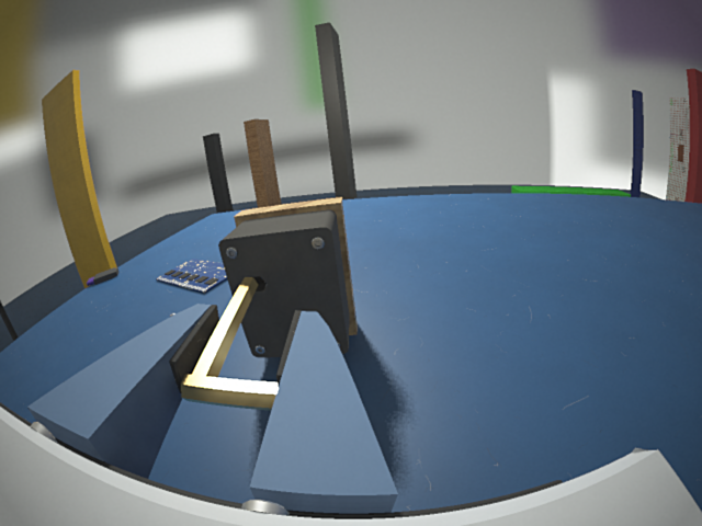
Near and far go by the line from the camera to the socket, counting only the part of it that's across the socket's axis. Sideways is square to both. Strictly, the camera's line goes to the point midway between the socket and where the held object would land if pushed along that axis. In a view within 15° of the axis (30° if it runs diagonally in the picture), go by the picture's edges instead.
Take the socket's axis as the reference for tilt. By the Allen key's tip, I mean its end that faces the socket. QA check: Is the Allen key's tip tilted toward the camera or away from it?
The tip is tilted 3° away from the camera.
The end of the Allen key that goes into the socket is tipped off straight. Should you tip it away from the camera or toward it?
toward
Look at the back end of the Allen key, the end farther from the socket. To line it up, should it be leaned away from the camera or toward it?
Away
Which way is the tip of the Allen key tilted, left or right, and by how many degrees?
Left, 3 degrees
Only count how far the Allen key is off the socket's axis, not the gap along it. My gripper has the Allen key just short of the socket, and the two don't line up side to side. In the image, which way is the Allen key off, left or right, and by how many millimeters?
Left, 3 mm
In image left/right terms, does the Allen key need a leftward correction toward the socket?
No
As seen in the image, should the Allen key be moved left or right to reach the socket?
Right
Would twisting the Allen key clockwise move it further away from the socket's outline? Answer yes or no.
Yes
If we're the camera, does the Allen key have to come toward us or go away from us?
away from us
